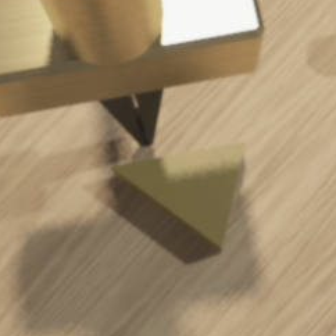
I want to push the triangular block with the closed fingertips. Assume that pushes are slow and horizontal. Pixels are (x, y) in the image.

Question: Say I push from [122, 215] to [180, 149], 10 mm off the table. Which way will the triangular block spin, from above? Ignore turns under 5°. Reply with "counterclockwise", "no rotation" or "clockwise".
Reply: clockwise
